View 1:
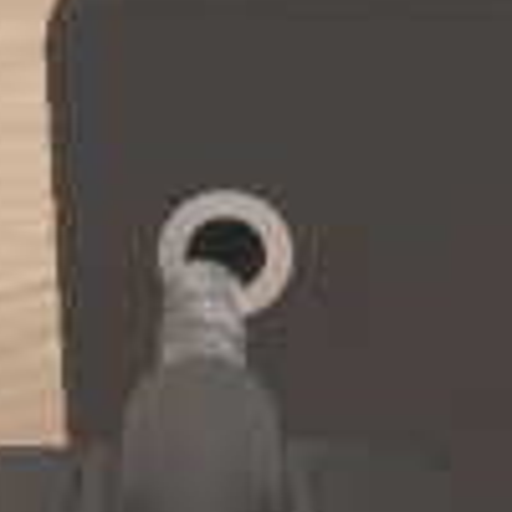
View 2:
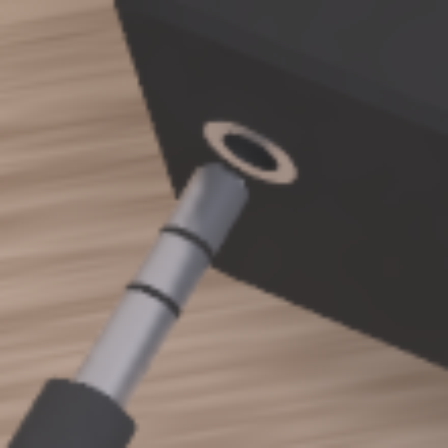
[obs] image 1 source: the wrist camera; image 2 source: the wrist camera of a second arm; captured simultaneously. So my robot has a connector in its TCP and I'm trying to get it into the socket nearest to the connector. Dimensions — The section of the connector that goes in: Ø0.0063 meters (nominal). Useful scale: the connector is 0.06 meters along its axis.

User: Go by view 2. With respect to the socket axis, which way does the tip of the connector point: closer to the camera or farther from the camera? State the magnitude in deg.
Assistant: Farther, 4°
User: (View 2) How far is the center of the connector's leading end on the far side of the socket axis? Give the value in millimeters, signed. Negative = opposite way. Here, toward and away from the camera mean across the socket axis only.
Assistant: 2.9
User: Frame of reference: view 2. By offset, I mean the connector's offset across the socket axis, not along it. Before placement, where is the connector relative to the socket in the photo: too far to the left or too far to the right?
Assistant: It's too far to the left.
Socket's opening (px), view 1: (225, 254)
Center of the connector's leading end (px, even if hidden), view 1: (203, 295)
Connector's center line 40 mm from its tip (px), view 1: (200, 482)
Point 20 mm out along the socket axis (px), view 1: (220, 349)
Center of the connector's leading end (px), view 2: (225, 177)
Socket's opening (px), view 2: (250, 152)
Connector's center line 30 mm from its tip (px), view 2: (90, 406)
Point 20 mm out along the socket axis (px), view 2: (160, 305)
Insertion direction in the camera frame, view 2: [0.42, -0.81, 0.41]
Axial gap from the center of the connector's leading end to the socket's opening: 2.8 mm
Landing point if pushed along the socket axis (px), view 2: (238, 156)
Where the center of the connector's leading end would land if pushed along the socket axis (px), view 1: (204, 282)
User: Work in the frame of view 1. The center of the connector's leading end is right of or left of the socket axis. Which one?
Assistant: Left
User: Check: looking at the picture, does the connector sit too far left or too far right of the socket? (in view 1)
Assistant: Too far left
